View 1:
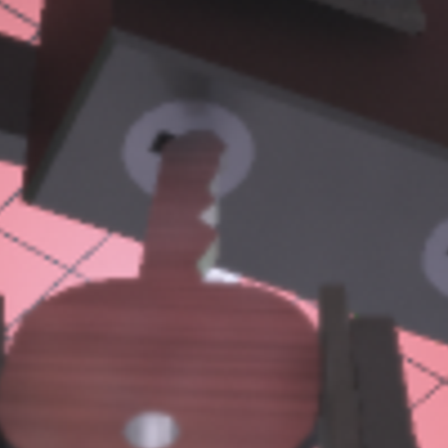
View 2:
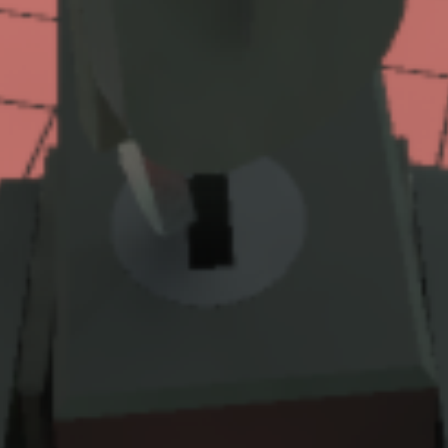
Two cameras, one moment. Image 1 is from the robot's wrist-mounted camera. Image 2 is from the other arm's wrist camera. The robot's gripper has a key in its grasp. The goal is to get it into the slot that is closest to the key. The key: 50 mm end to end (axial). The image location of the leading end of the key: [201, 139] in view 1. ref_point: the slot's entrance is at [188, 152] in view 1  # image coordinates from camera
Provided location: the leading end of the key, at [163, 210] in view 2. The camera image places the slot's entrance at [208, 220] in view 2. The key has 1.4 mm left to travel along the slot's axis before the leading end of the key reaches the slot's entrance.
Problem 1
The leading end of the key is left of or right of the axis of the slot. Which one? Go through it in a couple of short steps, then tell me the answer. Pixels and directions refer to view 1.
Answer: Tip at [201, 139], slot at [188, 152]
Gap along the axis ≈ 1.4 mm
Pushed straight in, it lands at [201, 130]
Its miss has a component of 13.1 px right
Scale that way ≈ 10.27 px/mm
Offset = 13.1 / 10.27 = 1.3 mm
=> Right
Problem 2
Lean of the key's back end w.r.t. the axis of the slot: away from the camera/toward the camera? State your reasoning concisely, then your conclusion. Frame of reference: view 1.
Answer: If it were straight, the key would be seen about 39° from end-on
It's seen about 30° from end-on
Its back end leans 39 - 30 = 9° toward the camera, so its tip points away from the camera
=> Toward
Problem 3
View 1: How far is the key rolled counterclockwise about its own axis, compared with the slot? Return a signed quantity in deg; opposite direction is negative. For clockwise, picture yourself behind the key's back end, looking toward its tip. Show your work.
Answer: Across its tip, its midline runs from [191, 139] to [211, 139]
Matched to the slot, that would run from [191, 135] to [210, 143]
So it's rolled about 25° counterclockwise
=> 25
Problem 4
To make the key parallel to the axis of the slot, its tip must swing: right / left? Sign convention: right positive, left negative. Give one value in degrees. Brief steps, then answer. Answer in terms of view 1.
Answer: Tip at [201, 139]
30 mm back along its center line: [171, 325]
If it were straight, that would be at [205, 376]
The difference has a component of 33.1 px left
At about 12.26 px/mm, that's 33.1 / 12.26 = 2.7 mm
Its back end leans asin(2.7 / 30) = 5° that way, so its tip points right
=> -5
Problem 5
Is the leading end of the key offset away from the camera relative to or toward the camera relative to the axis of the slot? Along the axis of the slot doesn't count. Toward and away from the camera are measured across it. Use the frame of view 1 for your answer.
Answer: Toward
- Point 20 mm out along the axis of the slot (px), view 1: [189, 300]
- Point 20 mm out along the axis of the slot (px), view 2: [202, 7]
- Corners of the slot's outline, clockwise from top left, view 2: [183, 176], [227, 172], [234, 267], [189, 271]
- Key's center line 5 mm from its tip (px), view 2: [151, 171]
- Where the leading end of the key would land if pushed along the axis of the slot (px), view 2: [163, 223]
